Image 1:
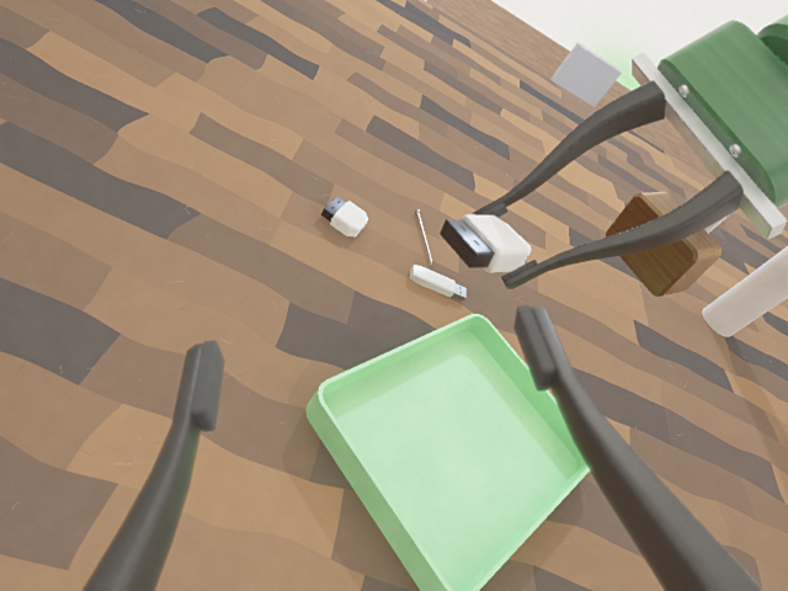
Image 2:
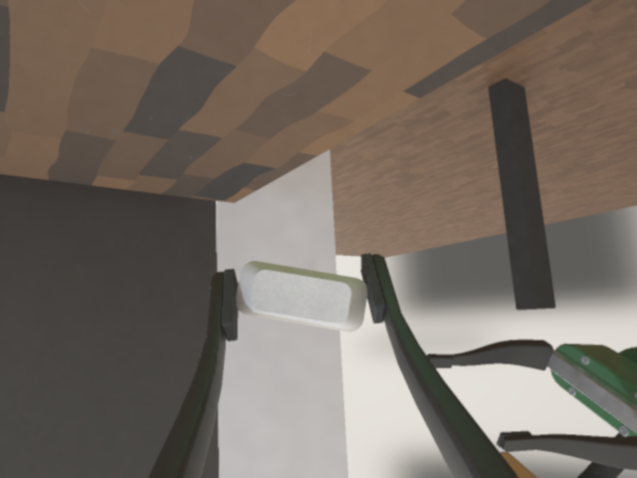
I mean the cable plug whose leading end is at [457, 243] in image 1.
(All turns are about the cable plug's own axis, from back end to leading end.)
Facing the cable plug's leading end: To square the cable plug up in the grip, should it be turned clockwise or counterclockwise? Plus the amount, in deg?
clockwise, 16 degrees
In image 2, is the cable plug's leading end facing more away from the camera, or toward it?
away
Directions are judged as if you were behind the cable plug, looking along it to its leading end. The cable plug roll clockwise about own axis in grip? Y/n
yes
